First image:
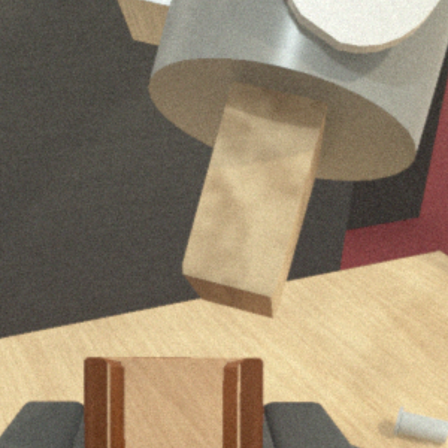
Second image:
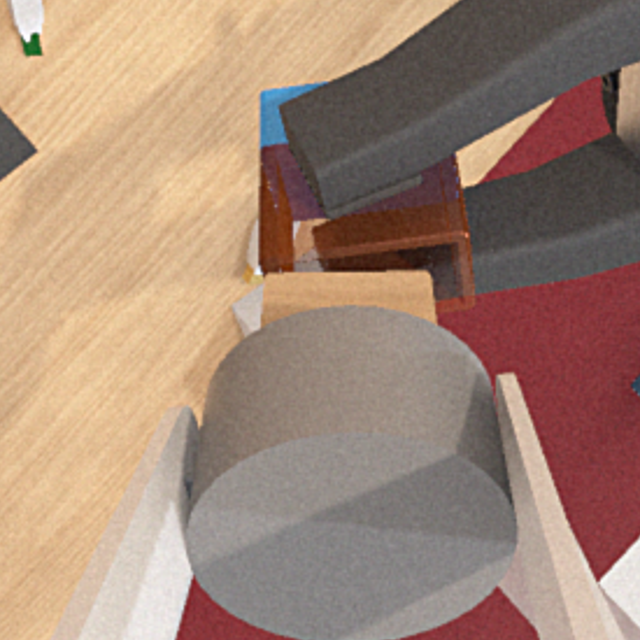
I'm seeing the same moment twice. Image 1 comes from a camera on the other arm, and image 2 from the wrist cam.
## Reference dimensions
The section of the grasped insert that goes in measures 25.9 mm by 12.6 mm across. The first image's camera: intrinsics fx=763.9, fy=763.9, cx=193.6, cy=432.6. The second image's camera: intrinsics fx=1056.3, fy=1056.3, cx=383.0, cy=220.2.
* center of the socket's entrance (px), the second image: (371, 286)
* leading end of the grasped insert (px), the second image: (347, 301)

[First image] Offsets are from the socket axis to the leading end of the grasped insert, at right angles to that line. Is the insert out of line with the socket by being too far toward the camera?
No

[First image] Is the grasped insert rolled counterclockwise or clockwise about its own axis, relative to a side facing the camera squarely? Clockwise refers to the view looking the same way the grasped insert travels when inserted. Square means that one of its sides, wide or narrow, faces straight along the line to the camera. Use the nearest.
clockwise
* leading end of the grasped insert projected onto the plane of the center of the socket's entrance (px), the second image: (345, 257)
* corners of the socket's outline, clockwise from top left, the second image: (278, 269), (452, 246), (458, 302), (295, 323)

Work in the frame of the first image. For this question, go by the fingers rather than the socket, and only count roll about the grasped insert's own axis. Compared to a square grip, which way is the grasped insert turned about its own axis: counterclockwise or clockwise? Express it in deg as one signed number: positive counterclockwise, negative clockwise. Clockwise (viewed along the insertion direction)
-6.4
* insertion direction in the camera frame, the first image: [0.00, 1.00, 0.07]

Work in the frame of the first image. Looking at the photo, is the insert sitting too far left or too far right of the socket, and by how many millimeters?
Too far right, 8.5 mm
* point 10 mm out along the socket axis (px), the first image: (174, 289)

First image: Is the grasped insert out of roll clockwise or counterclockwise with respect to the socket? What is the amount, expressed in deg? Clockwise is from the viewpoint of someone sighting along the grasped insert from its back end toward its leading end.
clockwise, 8.4°

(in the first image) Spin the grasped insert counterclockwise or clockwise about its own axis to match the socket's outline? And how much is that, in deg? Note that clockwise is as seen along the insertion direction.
counterclockwise, 8.4°

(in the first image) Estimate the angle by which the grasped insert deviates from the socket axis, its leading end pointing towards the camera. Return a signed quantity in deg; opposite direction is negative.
0.7

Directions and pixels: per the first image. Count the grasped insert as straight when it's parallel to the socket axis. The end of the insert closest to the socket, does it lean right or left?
It leans left.
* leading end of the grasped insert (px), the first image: (232, 298)
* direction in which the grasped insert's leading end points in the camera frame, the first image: [-0.27, 0.96, 0.06]
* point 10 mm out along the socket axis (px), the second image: (375, 334)
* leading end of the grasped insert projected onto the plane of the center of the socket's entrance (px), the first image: (232, 360)
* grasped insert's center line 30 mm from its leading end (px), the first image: (288, 96)
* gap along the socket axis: 9.1 mm
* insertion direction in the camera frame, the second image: [-0.07, -0.76, 0.65]
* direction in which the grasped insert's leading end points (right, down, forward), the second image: [-0.04, -0.56, 0.83]
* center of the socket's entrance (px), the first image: (174, 360)
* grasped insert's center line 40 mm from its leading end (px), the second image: (351, 495)
